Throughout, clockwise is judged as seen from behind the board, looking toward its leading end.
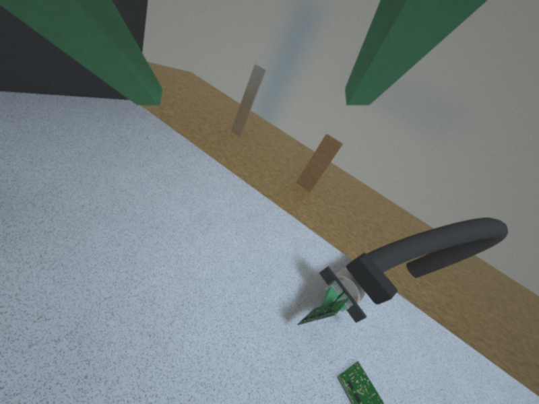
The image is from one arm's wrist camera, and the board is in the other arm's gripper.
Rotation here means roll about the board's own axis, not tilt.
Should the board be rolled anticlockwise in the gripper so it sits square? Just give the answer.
No
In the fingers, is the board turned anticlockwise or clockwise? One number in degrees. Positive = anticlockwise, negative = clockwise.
+11
